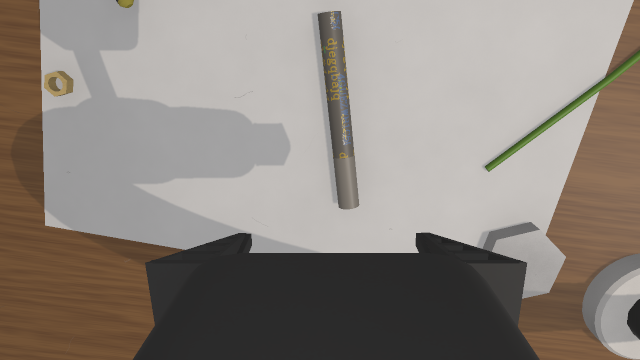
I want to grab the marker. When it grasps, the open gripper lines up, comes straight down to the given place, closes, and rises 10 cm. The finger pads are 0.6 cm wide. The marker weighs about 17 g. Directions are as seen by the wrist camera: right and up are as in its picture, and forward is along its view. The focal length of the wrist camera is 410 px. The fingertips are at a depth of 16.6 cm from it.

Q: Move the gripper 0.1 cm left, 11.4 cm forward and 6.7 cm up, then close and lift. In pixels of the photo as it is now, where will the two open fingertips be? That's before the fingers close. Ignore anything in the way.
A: (277, 117) and (374, 116)

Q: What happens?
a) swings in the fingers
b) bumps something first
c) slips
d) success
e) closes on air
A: e
